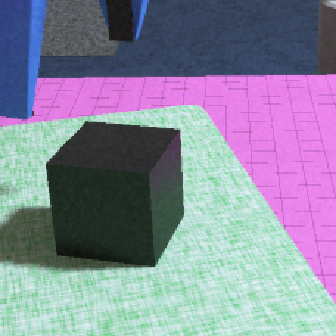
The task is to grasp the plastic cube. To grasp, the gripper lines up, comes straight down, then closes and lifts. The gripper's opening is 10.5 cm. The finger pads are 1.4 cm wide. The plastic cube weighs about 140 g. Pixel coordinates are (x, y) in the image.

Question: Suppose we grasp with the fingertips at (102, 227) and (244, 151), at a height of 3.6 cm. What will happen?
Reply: It slips out as the fingers close.
